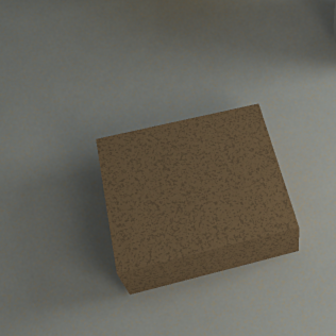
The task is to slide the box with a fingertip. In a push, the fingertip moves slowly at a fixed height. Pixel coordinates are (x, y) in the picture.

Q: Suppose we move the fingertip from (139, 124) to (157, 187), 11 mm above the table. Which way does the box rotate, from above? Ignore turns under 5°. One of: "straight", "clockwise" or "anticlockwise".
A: anticlockwise

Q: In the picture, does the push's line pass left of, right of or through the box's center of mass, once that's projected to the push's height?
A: Left of it

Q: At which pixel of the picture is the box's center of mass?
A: (197, 194)

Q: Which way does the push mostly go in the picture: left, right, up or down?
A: down
